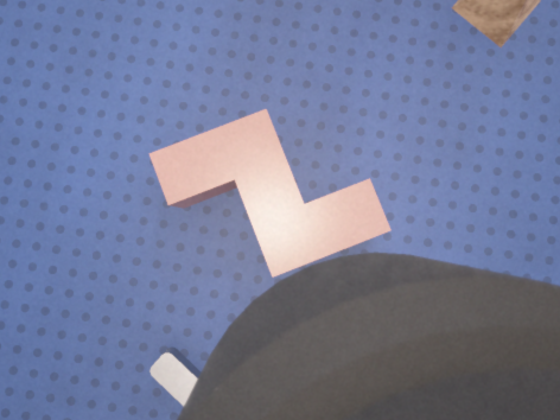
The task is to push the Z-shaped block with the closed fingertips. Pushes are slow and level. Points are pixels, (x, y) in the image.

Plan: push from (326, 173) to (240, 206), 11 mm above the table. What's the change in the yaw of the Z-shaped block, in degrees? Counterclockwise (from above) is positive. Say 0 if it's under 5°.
0
